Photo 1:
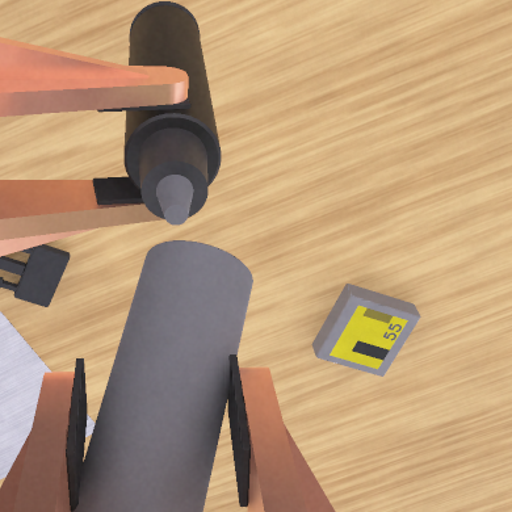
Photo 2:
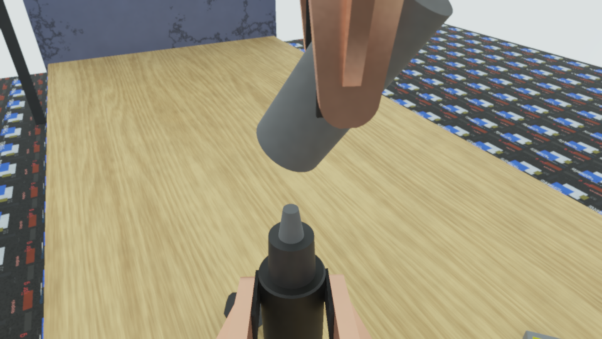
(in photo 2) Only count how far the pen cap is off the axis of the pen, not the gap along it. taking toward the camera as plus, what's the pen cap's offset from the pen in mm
-3 mm
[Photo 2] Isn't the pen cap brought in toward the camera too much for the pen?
No
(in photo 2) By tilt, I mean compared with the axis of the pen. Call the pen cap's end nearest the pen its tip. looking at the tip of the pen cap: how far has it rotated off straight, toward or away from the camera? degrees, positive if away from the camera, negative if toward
+17°
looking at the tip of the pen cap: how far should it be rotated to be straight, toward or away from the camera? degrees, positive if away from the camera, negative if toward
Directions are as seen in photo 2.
-17°
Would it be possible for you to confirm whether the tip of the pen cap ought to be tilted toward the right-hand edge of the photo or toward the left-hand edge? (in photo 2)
It ought to be tilted toward the right-hand edge.
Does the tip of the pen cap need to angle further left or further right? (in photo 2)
Further right
